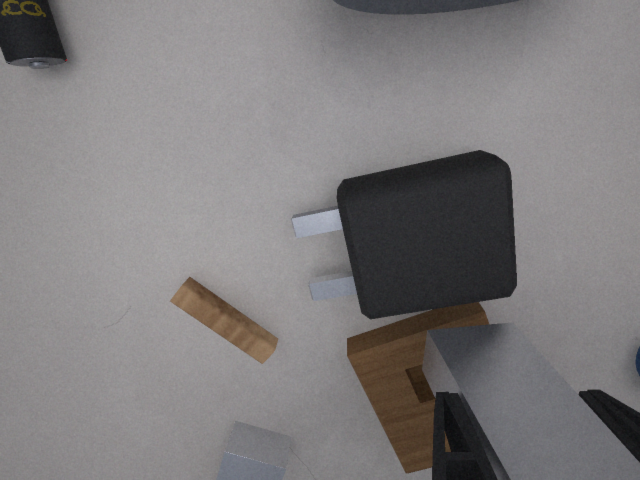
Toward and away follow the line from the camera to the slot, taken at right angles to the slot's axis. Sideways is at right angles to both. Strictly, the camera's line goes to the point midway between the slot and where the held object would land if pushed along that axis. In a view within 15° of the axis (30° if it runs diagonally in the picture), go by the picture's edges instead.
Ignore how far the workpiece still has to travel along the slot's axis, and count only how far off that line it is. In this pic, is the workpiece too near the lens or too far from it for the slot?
Too near
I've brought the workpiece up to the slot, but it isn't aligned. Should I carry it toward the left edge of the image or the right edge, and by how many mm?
The left edge, 8.6 mm
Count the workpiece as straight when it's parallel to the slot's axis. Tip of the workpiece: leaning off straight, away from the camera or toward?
Toward
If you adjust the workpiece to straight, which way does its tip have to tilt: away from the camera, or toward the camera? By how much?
Away from the camera, 9.4 degrees
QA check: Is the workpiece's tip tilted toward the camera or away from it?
The tip is tilted 9.4° toward the camera.
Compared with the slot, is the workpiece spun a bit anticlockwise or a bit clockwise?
clockwise
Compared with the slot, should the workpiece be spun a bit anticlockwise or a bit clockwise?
anticlockwise
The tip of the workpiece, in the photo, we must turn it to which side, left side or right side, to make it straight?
right
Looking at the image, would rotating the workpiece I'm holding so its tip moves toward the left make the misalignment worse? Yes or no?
Yes
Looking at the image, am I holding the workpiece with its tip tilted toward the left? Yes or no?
Yes
